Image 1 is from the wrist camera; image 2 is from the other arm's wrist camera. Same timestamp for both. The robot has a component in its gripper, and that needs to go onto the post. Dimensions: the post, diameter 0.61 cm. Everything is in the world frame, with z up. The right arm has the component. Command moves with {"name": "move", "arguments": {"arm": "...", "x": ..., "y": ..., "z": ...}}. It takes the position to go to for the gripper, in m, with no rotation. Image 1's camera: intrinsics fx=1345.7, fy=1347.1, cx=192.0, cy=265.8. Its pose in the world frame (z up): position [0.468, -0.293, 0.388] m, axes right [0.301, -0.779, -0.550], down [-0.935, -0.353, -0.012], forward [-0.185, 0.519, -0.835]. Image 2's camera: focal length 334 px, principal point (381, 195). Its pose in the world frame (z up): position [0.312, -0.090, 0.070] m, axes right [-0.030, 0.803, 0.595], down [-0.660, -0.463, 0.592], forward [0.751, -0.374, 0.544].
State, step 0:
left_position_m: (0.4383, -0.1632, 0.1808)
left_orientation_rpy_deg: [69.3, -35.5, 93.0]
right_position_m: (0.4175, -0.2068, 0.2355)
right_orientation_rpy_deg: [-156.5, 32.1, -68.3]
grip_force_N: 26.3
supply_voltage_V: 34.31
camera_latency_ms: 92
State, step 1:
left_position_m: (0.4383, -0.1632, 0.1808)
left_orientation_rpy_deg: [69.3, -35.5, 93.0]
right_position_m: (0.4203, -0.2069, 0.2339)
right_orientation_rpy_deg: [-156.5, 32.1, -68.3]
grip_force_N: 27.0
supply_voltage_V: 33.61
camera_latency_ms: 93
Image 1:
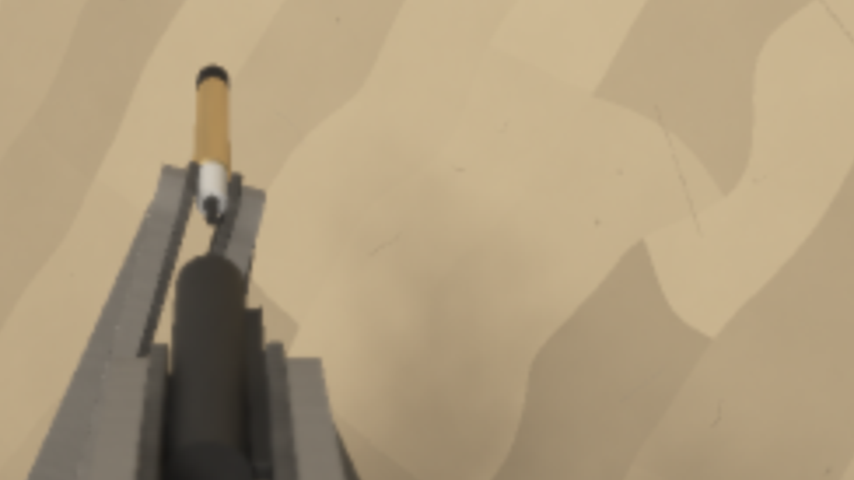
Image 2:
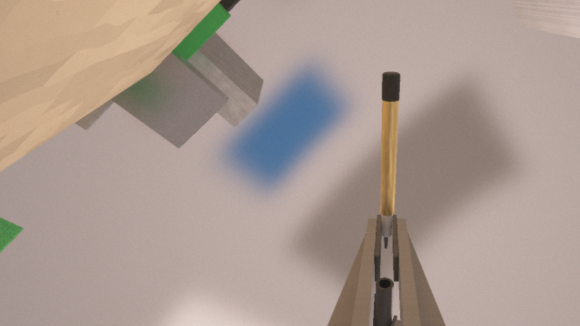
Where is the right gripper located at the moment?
(0.4203, -0.2069, 0.2339)
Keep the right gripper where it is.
{"name": "move", "arguments": {"arm": "right", "x": 0.4203, "y": -0.2069, "z": 0.2339}}
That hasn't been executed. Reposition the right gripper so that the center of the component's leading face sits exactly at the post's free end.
{"name": "move", "arguments": {"arm": "right", "x": 0.4261, "y": -0.1907, "z": 0.2134}}
